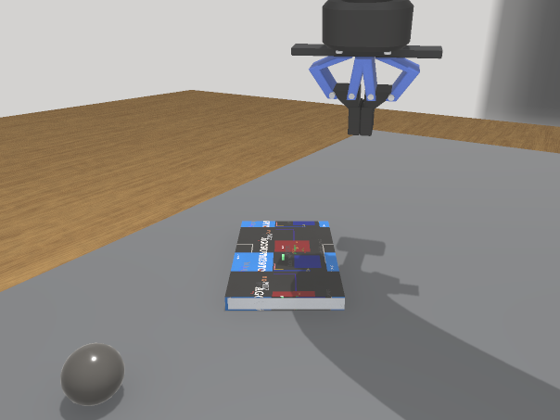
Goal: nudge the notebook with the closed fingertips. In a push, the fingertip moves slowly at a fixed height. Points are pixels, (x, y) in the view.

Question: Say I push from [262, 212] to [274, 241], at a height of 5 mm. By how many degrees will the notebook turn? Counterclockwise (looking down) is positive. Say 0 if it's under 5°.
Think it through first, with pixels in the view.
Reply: In the view, it goes mostly down.
The center of mass is at [285, 258].
The push's line passes through the center of mass.
Pushing down, through the center of mass, slides it with almost no turn.
Answer: 0
